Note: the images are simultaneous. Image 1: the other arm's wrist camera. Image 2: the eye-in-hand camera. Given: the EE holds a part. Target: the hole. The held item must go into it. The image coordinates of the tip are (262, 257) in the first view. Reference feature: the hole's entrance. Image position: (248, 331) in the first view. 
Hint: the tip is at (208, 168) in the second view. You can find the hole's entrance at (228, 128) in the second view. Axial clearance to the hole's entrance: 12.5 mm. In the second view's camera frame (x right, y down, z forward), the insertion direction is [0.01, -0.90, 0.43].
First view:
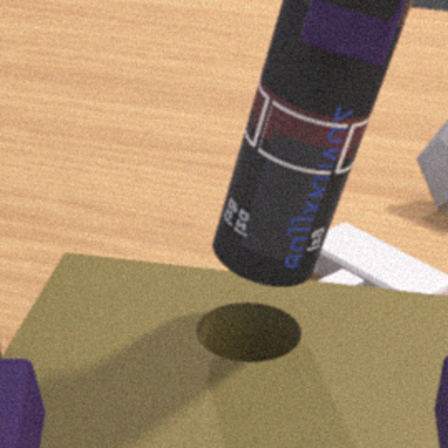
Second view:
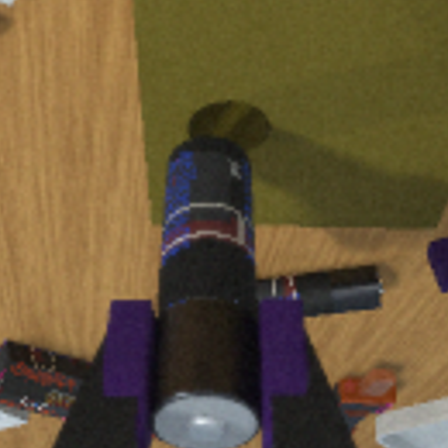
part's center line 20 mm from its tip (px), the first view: (296, 155)
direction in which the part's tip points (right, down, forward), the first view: [-0.24, 0.74, 0.62]
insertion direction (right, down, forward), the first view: [-0.01, 0.79, 0.62]
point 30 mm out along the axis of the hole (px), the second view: (232, 239)
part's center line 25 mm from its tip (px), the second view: (208, 249)
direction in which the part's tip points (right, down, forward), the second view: [0.03, -0.78, 0.63]
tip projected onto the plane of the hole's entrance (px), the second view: (208, 124)
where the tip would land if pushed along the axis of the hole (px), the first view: (259, 317)
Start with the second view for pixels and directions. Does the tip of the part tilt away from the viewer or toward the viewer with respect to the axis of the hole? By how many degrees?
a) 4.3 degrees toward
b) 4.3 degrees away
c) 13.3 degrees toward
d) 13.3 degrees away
d
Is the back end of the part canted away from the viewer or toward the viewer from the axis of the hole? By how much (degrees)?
13.3 degrees toward
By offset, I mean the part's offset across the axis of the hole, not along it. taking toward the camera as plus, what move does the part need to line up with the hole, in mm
-1.4 mm
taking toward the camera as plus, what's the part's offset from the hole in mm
+1.4 mm
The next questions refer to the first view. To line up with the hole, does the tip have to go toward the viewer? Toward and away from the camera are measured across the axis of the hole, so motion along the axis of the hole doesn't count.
yes
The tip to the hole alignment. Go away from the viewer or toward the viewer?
toward
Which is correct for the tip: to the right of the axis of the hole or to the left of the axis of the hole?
right
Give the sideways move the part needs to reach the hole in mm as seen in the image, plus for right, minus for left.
-1.8 mm
